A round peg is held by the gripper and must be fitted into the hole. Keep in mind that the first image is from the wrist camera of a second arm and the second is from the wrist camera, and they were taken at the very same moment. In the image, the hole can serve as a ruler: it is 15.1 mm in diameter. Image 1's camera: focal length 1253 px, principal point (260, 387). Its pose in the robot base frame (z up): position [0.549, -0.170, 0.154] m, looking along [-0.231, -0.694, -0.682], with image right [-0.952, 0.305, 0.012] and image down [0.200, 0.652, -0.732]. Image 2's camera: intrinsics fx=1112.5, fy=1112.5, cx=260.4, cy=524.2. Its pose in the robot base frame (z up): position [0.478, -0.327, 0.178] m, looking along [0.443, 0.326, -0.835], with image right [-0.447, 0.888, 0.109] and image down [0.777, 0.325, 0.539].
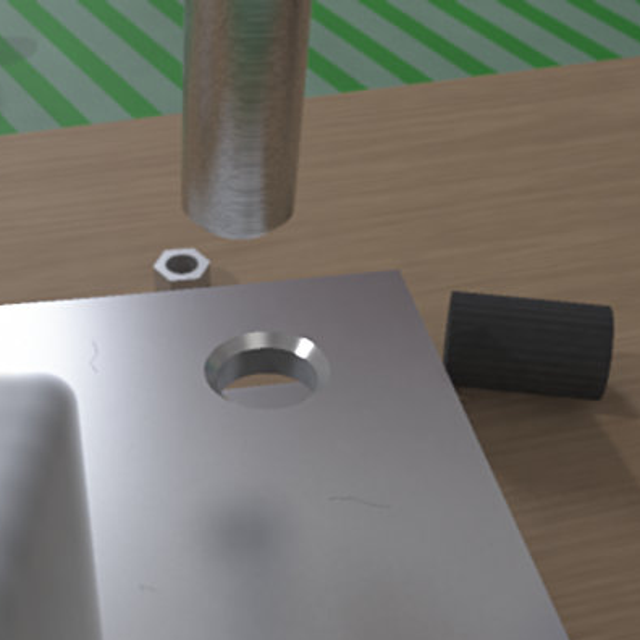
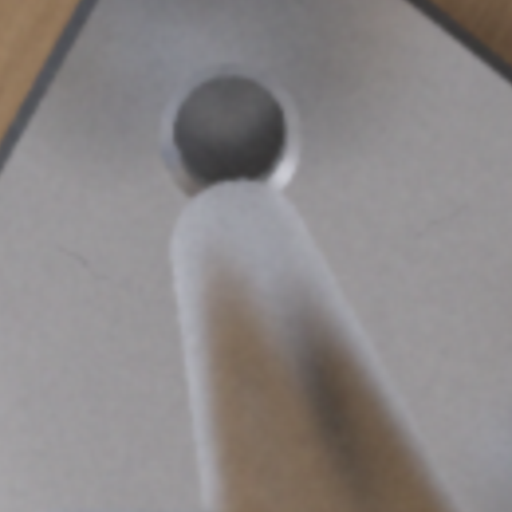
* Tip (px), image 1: (237, 216)
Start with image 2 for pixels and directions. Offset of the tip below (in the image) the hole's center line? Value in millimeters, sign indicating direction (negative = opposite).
5.5
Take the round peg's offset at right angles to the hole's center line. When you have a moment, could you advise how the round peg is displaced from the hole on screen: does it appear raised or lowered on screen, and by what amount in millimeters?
Lowered, 5.5 mm
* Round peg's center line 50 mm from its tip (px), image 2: (299, 430)
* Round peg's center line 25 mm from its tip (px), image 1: (246, 35)
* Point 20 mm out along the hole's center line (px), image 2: (235, 176)
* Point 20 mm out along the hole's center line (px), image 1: (267, 254)
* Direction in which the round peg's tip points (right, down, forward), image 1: [-0.06, 0.76, 0.65]
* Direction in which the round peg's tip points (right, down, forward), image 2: [-0.11, -0.48, 0.87]
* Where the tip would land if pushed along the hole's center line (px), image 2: (231, 182)
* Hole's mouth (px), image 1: (266, 369)
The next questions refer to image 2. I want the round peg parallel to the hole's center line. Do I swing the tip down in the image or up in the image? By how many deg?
Up, 1 deg
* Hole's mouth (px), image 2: (230, 139)
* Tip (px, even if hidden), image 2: (237, 244)
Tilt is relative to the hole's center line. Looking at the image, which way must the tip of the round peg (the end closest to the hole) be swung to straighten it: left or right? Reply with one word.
right
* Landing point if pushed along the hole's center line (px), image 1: (239, 385)
